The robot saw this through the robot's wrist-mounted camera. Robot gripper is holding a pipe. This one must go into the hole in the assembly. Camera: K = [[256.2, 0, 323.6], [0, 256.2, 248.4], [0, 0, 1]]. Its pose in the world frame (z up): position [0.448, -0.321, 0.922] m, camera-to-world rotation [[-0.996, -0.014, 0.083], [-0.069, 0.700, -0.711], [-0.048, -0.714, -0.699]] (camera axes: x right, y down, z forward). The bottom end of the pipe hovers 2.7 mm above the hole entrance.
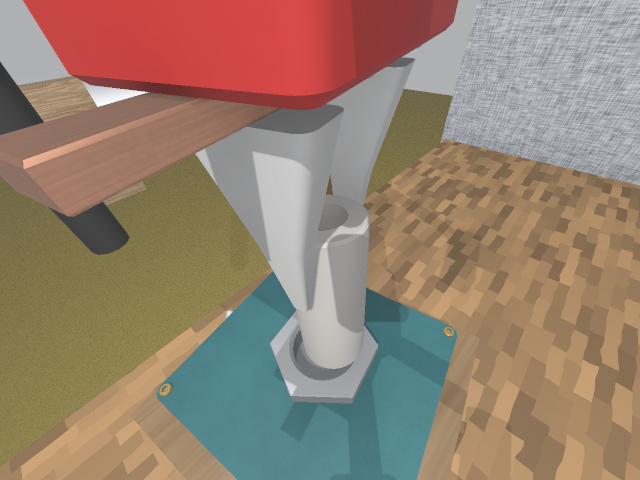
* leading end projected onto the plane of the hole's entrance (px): (333, 341)
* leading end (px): (333, 339)
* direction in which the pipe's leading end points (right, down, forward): [0.07, 0.76, 0.64]
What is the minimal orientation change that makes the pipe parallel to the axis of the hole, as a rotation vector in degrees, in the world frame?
[-4, -1, 0]
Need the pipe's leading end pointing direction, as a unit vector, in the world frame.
[-0.02, 0.07, -1.00]
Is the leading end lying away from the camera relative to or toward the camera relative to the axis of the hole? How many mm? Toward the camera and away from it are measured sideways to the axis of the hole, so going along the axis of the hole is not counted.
1 mm away
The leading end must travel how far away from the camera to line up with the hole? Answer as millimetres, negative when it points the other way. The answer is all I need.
-1
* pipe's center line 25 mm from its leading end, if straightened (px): (332, 317)
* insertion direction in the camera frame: [0.05, 0.71, 0.70]
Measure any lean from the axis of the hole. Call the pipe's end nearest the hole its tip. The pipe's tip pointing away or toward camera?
toward
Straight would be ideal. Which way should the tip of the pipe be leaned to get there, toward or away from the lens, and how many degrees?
Away from the lens, 4.3°
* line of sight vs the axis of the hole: 25.4°
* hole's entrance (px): (323, 344)
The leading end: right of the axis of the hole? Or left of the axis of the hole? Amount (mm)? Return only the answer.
6 mm right
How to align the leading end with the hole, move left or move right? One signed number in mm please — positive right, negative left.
-6
